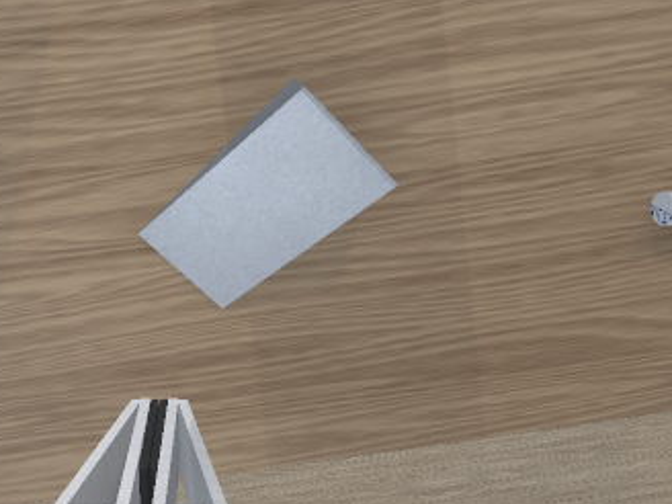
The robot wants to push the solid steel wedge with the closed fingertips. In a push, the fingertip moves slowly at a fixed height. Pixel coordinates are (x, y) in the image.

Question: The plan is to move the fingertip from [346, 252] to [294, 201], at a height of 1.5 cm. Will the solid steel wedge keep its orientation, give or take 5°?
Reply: Yes.
